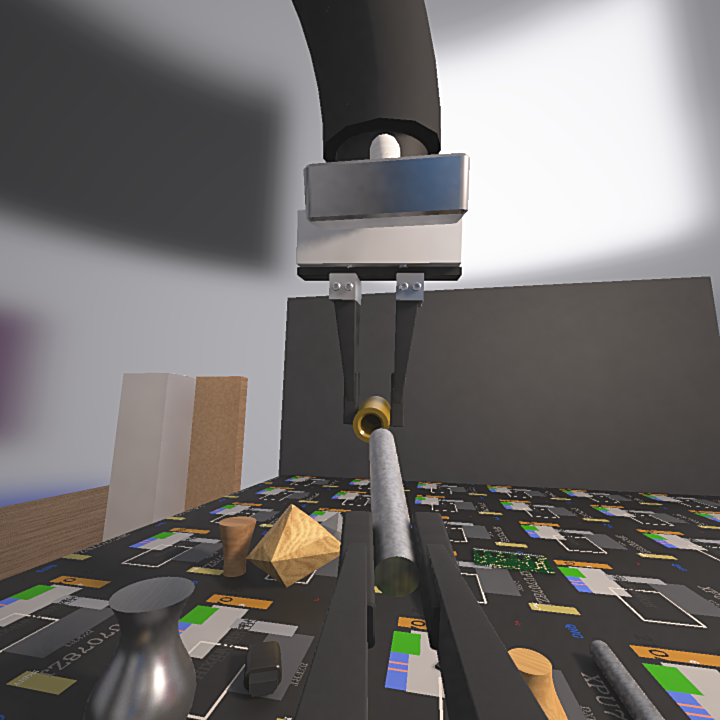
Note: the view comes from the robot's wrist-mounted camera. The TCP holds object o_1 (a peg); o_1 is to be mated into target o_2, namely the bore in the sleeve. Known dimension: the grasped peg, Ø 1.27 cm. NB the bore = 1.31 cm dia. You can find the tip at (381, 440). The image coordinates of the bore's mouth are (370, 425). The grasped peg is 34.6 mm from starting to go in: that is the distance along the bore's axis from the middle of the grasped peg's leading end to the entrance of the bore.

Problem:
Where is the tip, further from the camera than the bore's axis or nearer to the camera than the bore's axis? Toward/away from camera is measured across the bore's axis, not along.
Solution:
nearer
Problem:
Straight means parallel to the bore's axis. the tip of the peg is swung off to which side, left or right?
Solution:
left
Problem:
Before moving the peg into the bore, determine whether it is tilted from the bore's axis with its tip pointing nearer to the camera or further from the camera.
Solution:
nearer
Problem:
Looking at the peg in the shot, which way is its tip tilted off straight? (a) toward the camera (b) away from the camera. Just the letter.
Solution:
a
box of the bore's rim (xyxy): [360, 414, 381, 435]
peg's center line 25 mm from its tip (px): (384, 463)
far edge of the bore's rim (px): (367, 435)
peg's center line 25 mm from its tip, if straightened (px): (377, 457)
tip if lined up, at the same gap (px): (364, 442)
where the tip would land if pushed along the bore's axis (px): (385, 423)
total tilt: 8.7°
